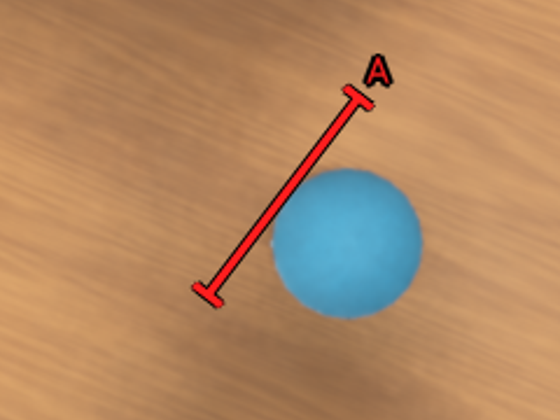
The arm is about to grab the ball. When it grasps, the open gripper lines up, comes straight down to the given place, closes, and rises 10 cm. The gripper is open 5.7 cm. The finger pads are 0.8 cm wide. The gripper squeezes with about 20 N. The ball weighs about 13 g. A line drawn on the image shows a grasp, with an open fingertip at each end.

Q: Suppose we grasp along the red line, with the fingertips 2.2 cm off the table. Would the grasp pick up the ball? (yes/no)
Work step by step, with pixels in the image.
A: Open fingertips: (207, 295) and (358, 97)
Way in: clear.
The fingers overlap it by 0.6 cm from their tips.
They meet a corner or a slope.
That's too steep for friction to hold.
Answer: no
